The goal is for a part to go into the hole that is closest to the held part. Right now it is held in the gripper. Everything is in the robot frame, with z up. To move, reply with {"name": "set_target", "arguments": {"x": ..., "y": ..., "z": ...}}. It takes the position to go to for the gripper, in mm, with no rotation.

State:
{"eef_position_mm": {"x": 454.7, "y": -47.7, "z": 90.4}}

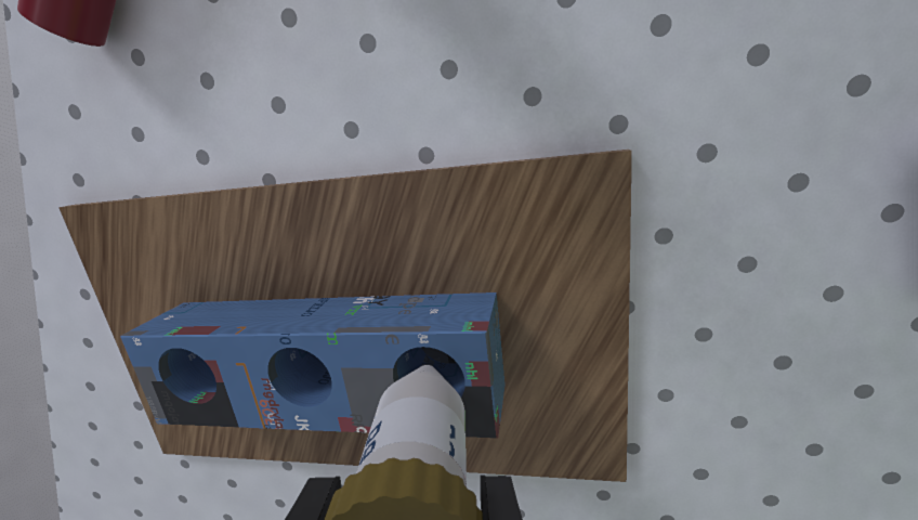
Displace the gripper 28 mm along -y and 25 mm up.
{"name": "set_target", "arguments": {"x": 454.7, "y": -75.7, "z": 115.4}}
